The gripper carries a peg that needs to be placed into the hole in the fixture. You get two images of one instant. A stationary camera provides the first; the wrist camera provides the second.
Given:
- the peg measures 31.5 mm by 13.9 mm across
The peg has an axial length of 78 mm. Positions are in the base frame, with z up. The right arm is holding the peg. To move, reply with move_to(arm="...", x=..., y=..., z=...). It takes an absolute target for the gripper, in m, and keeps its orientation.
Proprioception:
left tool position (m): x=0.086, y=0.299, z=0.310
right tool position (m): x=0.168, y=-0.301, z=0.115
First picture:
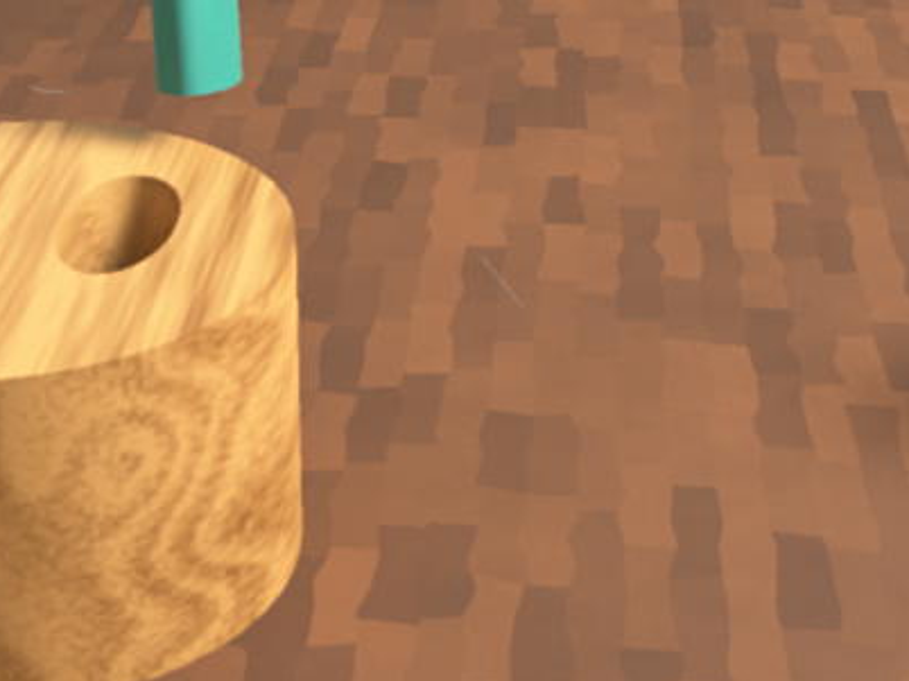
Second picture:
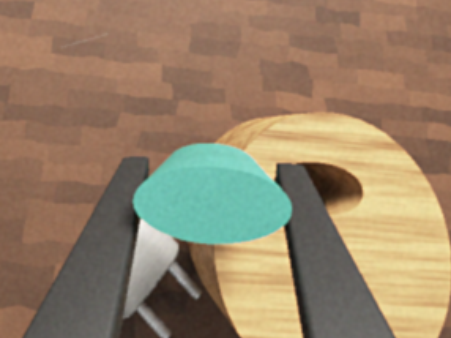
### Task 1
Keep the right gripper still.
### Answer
move_to(arm="right", x=0.168, y=-0.301, z=0.115)
